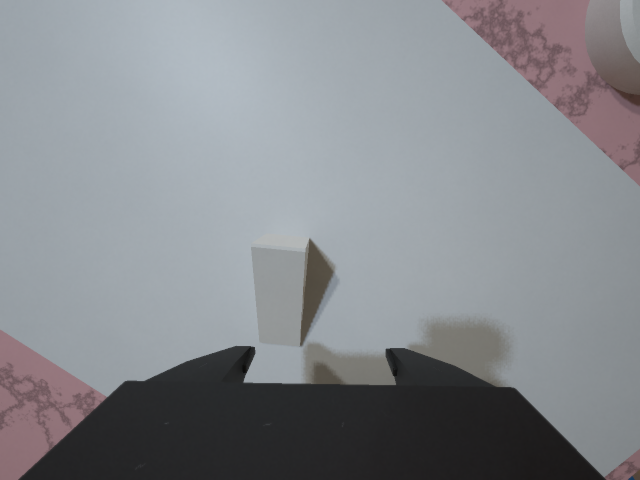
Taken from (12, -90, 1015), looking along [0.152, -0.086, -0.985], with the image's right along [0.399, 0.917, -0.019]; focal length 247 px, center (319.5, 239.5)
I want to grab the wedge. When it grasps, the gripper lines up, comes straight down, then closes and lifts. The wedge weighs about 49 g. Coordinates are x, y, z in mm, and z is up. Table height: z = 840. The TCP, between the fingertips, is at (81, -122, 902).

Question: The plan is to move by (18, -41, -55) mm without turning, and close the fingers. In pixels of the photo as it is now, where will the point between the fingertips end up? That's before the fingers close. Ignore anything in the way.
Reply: (280, 344)

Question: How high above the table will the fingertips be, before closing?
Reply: 8 mm

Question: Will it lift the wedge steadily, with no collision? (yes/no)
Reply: no

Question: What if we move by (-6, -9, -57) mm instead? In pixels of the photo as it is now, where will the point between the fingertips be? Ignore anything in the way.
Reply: (306, 299)

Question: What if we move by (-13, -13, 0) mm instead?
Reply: (285, 337)

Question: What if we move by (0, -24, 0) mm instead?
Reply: (276, 367)

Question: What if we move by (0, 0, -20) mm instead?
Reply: (320, 329)
